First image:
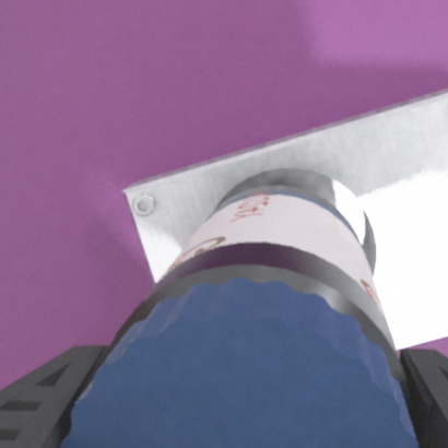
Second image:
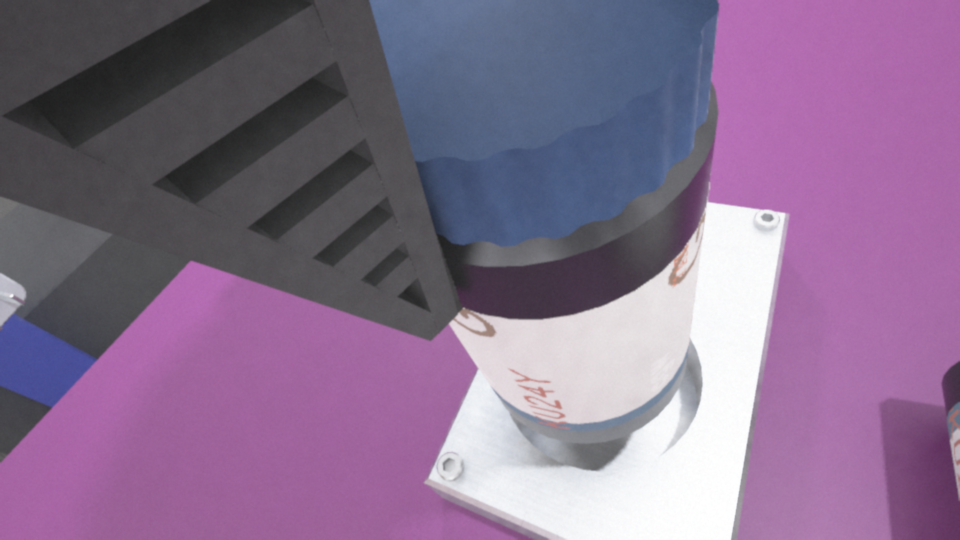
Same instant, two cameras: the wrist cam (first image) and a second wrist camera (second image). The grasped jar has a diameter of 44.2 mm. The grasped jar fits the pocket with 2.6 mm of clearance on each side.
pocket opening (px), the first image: [289, 254]
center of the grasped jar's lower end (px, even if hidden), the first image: [277, 270]
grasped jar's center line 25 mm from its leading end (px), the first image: [270, 308]
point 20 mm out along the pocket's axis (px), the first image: [289, 278]
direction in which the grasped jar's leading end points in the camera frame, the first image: [0.07, -0.11, 0.99]
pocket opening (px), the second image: [597, 369]
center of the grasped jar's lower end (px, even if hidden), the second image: [582, 346]
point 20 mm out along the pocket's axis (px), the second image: [591, 331]
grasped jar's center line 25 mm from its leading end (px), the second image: [568, 288]
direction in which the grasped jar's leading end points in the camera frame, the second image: [0.26, 0.56, 0.79]
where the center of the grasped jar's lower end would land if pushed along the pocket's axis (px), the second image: [587, 376]
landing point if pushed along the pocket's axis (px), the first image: [278, 251]

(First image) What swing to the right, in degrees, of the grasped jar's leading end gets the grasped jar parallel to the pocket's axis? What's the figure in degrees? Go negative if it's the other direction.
-2

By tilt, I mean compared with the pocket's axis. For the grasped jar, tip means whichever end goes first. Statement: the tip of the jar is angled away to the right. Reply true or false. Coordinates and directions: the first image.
true

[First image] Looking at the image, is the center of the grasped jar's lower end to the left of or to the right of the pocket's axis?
left

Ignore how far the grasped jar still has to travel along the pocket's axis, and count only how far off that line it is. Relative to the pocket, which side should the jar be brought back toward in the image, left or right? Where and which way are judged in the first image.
Right

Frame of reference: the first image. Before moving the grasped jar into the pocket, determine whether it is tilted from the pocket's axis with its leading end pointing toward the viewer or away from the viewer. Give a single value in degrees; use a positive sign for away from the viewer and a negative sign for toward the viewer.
0

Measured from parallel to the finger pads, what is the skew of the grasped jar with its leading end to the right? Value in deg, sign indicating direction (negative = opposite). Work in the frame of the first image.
+5

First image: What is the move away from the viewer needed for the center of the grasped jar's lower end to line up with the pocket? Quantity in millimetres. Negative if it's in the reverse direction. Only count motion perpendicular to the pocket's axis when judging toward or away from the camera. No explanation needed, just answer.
+0.8

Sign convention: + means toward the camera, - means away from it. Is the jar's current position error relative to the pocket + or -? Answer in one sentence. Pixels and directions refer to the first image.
The error is +.
